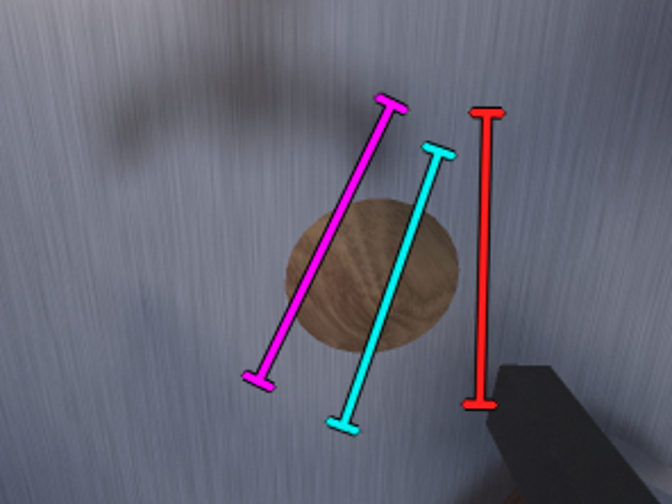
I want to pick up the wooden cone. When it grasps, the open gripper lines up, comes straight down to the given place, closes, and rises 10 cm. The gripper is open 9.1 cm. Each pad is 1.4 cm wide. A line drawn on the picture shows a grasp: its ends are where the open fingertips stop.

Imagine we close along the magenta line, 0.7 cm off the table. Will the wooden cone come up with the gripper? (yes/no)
no
